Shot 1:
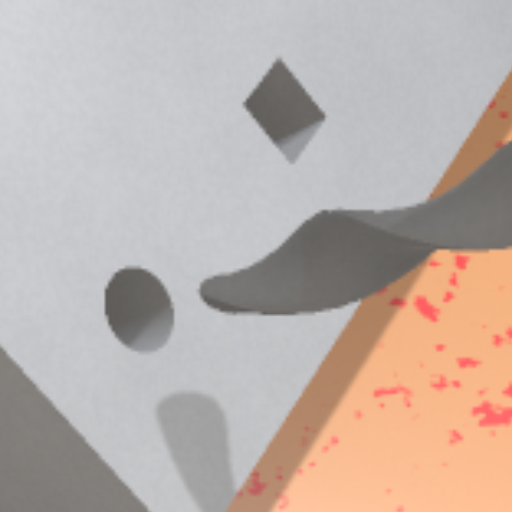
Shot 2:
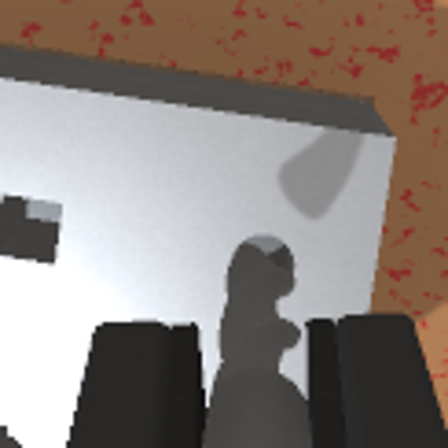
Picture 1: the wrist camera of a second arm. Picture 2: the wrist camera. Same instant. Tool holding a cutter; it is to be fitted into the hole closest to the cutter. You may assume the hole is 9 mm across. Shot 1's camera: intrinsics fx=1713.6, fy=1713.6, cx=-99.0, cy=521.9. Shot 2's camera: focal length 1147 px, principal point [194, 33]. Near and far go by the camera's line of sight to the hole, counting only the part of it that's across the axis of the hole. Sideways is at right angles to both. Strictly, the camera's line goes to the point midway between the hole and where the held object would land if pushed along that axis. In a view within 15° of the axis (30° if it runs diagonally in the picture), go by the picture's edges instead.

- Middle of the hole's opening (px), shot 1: [139, 309]
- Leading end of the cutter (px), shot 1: [232, 294]
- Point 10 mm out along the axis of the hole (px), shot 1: [204, 283]
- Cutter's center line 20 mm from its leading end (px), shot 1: [393, 237]
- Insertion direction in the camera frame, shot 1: [-0.51, 0.15, 0.85]
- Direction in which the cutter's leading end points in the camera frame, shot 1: [-0.54, 0.14, 0.83]
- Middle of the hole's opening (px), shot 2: [262, 266]
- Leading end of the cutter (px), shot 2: [261, 270]
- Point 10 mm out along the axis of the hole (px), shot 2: [263, 286]
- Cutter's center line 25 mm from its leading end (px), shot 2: [260, 326]
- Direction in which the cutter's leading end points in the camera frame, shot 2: [0.06, -0.04, 1.00]
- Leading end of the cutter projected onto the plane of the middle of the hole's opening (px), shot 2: [260, 248]
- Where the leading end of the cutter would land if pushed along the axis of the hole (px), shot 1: [157, 323]

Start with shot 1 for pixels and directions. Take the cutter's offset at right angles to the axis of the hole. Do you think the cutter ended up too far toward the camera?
No

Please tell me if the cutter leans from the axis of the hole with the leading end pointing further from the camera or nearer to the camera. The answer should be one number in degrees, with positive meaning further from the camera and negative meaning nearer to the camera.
-2

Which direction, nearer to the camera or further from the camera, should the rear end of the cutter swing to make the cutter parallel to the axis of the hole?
Nearer
